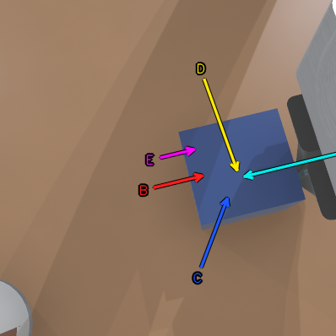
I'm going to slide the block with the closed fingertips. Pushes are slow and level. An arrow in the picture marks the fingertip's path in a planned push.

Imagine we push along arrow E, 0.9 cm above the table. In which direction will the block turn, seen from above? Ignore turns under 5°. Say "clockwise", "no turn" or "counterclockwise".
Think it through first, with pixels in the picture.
The push goes from (160, 157) to (193, 149).
In the picture, it goes mostly right.
The center of mass is at (236, 174). Projected to the push's height, it's at (234, 179).
The push's line passes above the center of mass.
Pushing right, above the center of mass, turns it clockwise.
Answer: clockwise
